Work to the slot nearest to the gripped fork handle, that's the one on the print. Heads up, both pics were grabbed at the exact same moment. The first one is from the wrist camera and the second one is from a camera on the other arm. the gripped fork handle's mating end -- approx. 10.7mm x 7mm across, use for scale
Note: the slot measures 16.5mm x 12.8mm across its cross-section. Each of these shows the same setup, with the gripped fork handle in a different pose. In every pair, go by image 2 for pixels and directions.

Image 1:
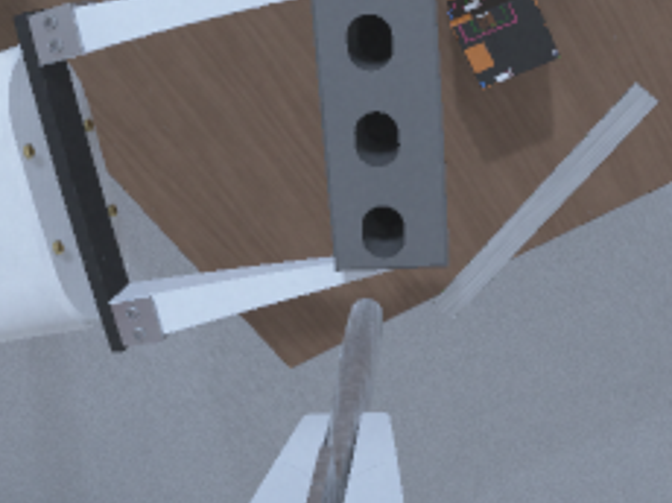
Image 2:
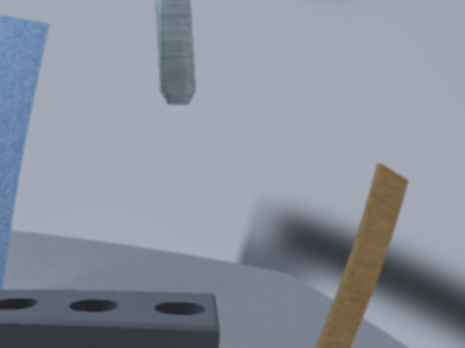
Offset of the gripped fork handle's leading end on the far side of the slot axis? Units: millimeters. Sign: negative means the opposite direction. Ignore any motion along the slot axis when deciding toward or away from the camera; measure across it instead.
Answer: 1

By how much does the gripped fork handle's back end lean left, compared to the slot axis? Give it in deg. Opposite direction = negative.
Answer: 0

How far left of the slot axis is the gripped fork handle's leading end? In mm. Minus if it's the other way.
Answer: 0
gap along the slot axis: 64 mm

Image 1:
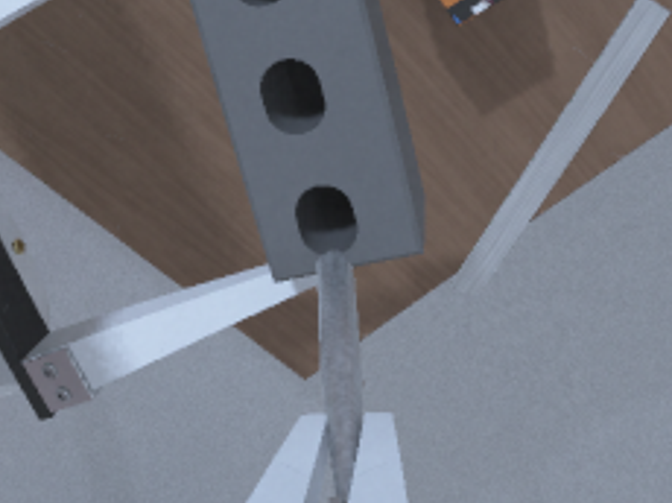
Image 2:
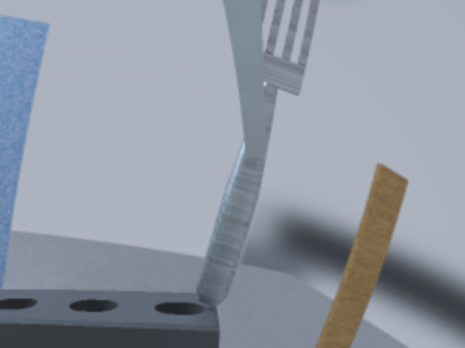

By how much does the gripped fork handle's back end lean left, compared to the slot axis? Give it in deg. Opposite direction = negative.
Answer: -16

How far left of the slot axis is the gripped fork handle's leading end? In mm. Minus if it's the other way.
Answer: -9
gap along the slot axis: 2 mm

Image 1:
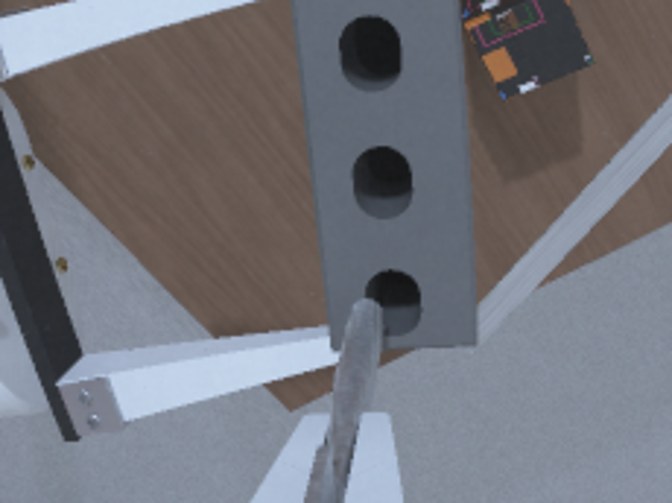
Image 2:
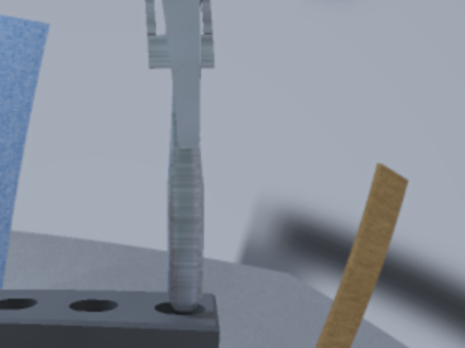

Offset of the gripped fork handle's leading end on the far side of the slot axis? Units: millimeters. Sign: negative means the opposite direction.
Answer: -6

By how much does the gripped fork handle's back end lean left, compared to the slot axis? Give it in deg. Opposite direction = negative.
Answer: 0

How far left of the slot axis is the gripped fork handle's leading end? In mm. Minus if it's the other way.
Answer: -1
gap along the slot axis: 2 mm
